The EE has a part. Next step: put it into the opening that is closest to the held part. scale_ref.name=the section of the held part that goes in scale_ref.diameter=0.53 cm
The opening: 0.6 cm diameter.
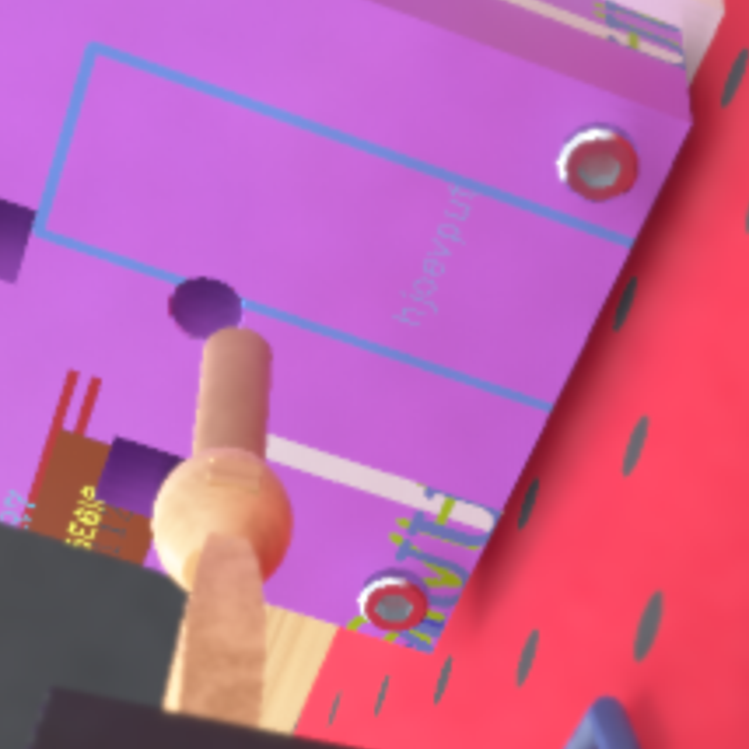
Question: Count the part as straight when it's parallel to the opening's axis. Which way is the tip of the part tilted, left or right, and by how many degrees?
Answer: Left, 5 degrees
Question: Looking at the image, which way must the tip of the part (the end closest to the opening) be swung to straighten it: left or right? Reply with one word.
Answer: right
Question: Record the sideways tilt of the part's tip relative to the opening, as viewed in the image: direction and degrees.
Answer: Left, 5°
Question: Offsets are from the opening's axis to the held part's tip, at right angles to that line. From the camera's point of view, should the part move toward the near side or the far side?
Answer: Toward the far side.
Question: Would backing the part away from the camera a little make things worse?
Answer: No
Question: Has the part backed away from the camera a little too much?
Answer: No
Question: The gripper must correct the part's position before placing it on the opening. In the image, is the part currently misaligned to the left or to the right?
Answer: To the right
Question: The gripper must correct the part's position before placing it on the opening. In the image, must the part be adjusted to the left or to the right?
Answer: To the left
